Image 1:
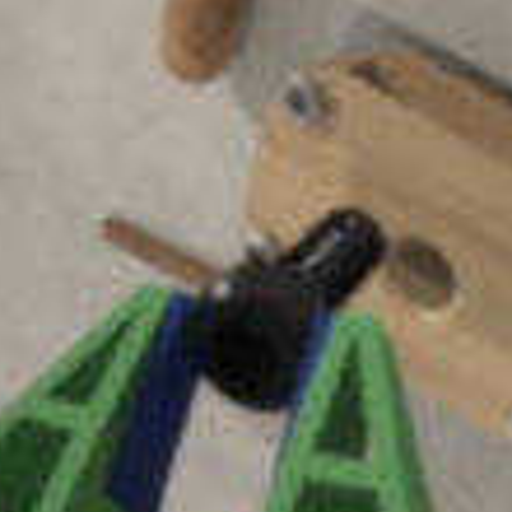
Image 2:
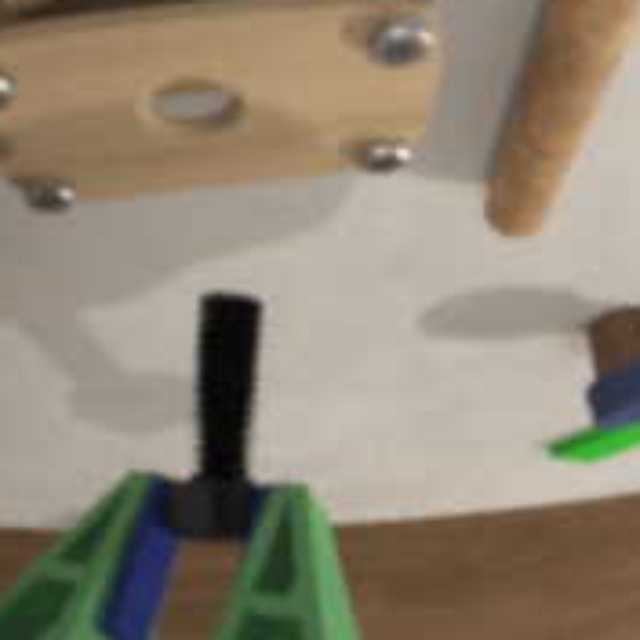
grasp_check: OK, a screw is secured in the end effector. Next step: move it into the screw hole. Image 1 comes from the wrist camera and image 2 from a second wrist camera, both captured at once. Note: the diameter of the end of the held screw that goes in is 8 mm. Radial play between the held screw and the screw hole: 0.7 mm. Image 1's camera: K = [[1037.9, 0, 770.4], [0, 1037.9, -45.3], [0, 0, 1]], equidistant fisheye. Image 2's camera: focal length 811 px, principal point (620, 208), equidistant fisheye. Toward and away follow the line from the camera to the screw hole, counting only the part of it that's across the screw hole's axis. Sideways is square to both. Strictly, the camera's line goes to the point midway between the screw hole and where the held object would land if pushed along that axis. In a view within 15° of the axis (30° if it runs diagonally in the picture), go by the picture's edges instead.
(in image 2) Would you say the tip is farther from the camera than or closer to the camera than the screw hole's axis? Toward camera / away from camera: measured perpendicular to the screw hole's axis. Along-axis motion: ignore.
farther
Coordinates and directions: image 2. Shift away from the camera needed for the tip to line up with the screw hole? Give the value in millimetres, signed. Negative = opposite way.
-12
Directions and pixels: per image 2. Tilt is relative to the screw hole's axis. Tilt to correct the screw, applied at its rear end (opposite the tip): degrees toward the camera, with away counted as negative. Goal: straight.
7°
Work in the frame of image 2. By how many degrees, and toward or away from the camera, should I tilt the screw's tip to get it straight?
7 degrees, away from the camera.
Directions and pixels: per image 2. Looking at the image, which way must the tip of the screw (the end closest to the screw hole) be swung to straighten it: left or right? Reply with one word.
left
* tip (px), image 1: (353, 240)
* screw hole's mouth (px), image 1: (420, 279)
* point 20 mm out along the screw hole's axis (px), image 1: (331, 346)
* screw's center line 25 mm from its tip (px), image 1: (252, 344)
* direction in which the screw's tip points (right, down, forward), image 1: [-0.02, -0.10, 0.99]
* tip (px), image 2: (232, 299)
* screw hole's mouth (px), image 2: (190, 110)
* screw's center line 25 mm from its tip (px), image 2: (222, 521)
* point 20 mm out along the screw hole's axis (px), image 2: (199, 285)
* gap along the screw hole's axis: 18 mm
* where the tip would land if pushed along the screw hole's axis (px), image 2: (220, 160)
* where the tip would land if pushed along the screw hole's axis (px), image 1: (434, 190)
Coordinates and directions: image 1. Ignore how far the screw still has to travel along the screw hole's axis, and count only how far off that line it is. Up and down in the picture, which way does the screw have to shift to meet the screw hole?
Down
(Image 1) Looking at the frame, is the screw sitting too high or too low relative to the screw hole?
Too high
